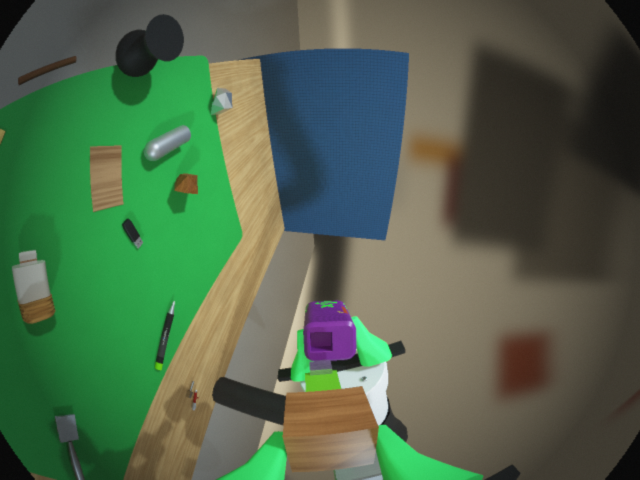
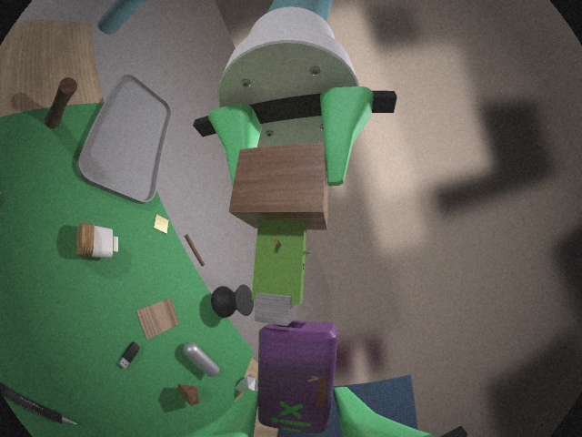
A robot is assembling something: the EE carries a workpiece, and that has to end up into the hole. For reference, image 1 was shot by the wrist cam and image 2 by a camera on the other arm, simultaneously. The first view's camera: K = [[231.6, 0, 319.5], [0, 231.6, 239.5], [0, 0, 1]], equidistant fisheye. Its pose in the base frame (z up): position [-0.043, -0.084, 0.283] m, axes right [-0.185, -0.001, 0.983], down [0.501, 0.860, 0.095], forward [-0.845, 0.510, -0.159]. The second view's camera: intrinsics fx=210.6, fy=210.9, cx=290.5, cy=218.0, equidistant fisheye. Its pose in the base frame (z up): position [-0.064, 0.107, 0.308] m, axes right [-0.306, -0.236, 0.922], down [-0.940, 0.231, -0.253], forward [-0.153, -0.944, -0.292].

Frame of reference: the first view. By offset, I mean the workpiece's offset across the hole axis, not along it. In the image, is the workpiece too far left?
Yes
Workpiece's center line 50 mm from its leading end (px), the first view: (328, 427)
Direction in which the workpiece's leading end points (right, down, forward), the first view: [-0.07, -0.03, 1.00]
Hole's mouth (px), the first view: (321, 342)

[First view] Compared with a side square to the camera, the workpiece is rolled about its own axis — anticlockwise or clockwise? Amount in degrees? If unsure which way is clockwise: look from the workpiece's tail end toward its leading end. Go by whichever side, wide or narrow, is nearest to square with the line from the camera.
Clockwise, 3°
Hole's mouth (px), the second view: (288, 323)
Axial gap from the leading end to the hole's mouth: 4.3 mm
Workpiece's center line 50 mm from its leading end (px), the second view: (284, 195)
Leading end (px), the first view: (320, 368)

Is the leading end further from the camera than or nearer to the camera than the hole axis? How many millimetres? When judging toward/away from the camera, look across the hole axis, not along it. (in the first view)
Further, 16.5 mm

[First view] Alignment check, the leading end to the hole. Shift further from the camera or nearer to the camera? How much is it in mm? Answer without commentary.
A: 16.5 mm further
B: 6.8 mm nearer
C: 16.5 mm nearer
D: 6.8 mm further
C
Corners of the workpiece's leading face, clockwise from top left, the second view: (255, 321), (265, 315), (294, 319), (287, 325)
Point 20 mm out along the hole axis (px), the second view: (290, 281)
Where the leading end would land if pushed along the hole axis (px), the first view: (320, 365)
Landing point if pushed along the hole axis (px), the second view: (275, 331)
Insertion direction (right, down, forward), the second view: [-0.04, 0.95, -0.30]
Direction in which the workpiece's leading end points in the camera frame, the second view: [-0.07, 0.96, -0.26]

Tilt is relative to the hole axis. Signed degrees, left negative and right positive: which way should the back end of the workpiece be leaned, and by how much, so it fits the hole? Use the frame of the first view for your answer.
-2°
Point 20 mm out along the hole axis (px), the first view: (322, 358)
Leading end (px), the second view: (275, 320)
